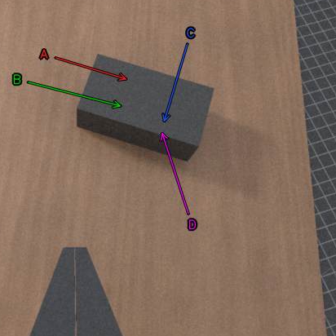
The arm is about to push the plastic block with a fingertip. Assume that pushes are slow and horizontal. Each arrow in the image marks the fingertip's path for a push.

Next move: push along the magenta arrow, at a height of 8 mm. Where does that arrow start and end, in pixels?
From (188, 213) to (162, 133)

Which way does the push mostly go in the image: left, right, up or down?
up

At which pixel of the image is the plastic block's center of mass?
(142, 108)

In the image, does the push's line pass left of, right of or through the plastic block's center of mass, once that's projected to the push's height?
Right of it

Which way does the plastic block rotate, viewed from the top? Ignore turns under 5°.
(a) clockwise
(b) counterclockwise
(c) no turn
b
